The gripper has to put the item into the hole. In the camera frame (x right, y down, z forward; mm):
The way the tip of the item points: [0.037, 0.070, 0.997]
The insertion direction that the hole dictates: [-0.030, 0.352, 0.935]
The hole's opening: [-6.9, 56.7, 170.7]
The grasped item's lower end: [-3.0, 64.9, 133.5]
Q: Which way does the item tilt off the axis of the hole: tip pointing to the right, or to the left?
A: Right
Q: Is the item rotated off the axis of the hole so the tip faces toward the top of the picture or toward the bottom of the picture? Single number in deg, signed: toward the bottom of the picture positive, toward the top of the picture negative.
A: -16.6
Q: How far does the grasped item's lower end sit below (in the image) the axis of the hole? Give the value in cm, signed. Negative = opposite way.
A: +2.08
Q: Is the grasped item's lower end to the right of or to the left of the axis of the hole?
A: Right
